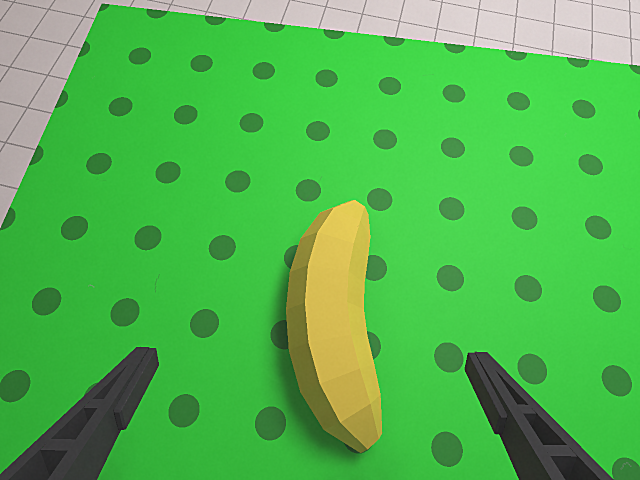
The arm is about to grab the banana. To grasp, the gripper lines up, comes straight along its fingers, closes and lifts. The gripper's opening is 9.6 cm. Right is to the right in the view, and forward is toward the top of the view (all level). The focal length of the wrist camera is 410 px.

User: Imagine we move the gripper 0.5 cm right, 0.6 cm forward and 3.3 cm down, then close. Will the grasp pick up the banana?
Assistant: No
